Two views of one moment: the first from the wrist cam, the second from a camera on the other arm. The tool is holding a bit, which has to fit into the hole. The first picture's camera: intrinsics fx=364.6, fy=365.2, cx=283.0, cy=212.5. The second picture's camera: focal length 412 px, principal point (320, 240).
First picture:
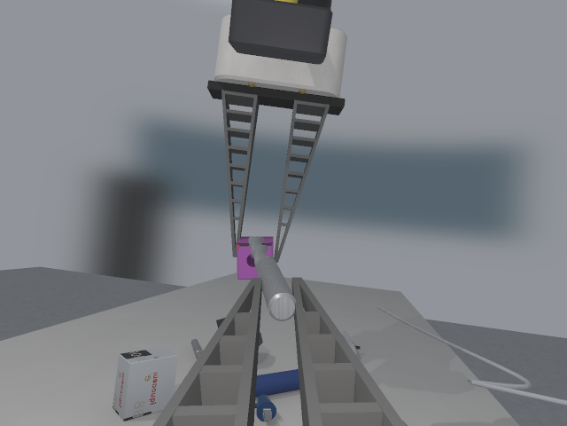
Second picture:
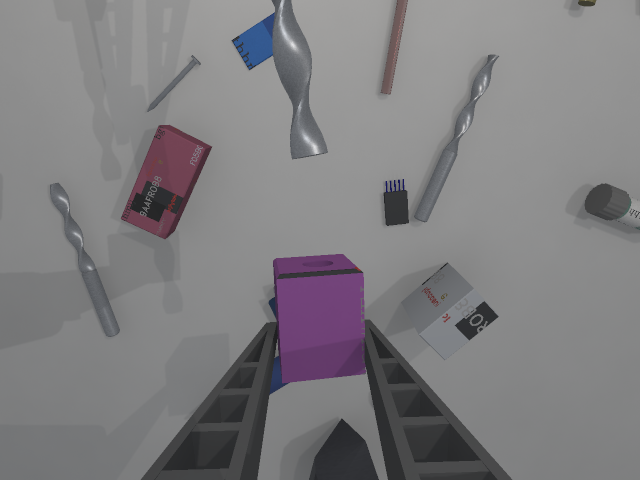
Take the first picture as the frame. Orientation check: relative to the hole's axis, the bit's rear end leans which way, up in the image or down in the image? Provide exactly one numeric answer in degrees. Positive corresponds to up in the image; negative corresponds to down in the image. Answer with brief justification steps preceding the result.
Leading end at (255, 240)
50 mm back along its center line: (265, 263)
If it were straight, that would be at (249, 258)
The difference has a component of 5.3 px down in the image
At about 2.37 px/mm, that's 5.3 / 2.37 = 2.2 mm
Its rear end leans asin(2.2 / 50) = 3° that way, so its leading end points up in the image
=> -3
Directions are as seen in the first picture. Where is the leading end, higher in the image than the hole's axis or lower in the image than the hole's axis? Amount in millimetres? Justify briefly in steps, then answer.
Leading end at (255, 240), hole at (253, 260)
Gap along the axis ≈ 29.7 mm
Pushed straight in, it lands at (258, 232)
Its miss has a component of 27.4 px up in the image
Scale that way ≈ 1.56 px/mm
Offset = 27.4 / 1.56 = 17.6 mm
=> 17.6 mm higher
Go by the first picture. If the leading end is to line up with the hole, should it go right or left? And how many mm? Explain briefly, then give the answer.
Leading end at (255, 240), hole at (253, 260)
Gap along the axis ≈ 29.7 mm
Pushed straight in, it lands at (258, 232)
Its miss has a component of 4.9 px right
Scale that way ≈ 1.57 px/mm
Offset = 4.9 / 1.57 = 3.1 mm
=> 3.1 mm left
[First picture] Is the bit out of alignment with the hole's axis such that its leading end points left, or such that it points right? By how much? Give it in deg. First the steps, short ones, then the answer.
Leading end at (255, 240)
50 mm back along its center line: (265, 263)
If it were straight, that would be at (249, 258)
The difference has a component of 15.7 px right
At about 2.4 px/mm, that's 15.7 / 2.4 = 6.5 mm
Its rear end leans asin(6.5 / 50) = 7° that way, so its leading end points left
=> 7° left
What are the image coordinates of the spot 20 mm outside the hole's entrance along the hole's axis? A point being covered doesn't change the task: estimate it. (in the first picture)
(251, 267)
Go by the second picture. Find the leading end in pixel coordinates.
(309, 155)
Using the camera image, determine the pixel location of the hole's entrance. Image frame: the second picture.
(317, 263)
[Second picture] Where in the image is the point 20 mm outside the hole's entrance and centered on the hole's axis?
(315, 193)
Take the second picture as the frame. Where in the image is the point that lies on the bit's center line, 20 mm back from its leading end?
(294, 67)
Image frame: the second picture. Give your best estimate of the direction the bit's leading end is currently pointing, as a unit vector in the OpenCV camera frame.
[0.17, 0.98, 0.13]
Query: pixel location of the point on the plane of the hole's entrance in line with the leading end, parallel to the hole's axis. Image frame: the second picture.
(315, 279)
